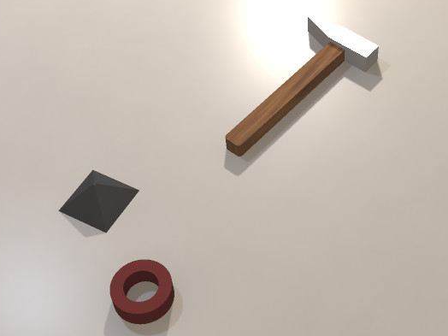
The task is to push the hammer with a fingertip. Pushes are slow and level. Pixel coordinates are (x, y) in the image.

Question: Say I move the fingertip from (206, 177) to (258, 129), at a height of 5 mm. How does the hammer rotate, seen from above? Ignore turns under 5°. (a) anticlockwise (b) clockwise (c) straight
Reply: c
